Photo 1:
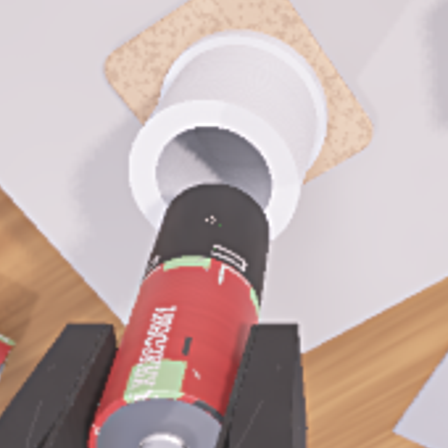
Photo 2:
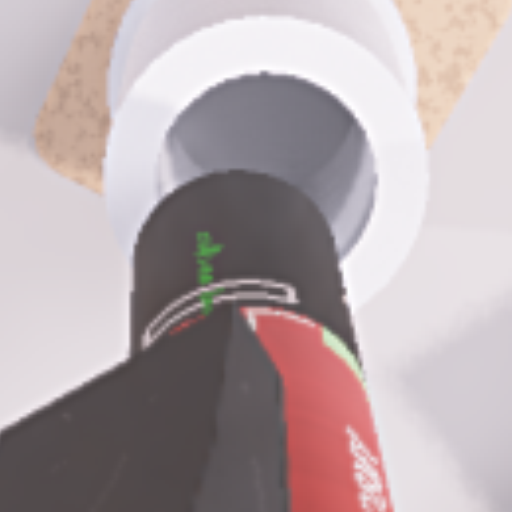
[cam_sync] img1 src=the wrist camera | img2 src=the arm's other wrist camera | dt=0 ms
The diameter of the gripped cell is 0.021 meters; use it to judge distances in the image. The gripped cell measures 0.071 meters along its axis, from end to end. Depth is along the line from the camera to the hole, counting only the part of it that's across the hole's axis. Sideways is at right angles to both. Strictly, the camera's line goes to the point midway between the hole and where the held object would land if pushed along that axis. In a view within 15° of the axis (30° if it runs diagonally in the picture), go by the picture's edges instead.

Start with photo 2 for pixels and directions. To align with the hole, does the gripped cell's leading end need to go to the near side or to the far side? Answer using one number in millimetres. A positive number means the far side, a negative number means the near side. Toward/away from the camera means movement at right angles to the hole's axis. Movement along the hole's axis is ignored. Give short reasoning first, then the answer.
Photo 2: leading end at (235, 268), hole at (266, 185)
Photo 1: leading end at (216, 230), hole at (214, 181)
Let g be the gap along the axis, d the offset away from photo 2's camera, and s the offset to the right in photo 2
s ≈ -3.4 mm
In photo 2 it looks 7.9 mm out along the axis: 0.31 g + 0.95 d + 0.03 s = 7.9
In photo 1 it looks 8.7 mm out along the axis: 0.45 g + 0.02 d - 0.89 s = 8.7
Solving: g = 12.4 mm, d = 4.4 mm
Answer: -4.4
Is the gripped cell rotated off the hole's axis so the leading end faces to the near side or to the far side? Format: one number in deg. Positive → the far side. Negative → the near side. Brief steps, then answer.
If it were straight, the gripped cell would be seen about 21° from end-on
It's seen about 25° from end-on
Its tail end leans 25 - 21 = 4° to the far side, so its leading end points to the near side
Answer: -4
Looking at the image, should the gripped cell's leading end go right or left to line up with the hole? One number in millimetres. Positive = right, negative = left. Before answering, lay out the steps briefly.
Leading end at (235, 268), hole at (266, 185)
Gap along the axis ≈ 12.4 mm
Pushed straight in, it lands at (235, 227)
Its miss has a component of 31.5 px left
Scale that way ≈ 9.31 px/mm
Offset = 31.5 / 9.31 = 3.4 mm
Answer: 3.4
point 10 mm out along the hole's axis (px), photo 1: (204, 201)
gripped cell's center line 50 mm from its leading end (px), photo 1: (183, 373)
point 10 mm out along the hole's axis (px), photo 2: (267, 216)
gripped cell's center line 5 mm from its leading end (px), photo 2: (237, 289)
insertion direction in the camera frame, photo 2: [0.00, -0.54, 0.84]
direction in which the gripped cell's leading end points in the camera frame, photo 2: [-0.04, -0.59, 0.81]
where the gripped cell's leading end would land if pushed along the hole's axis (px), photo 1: (227, 203)
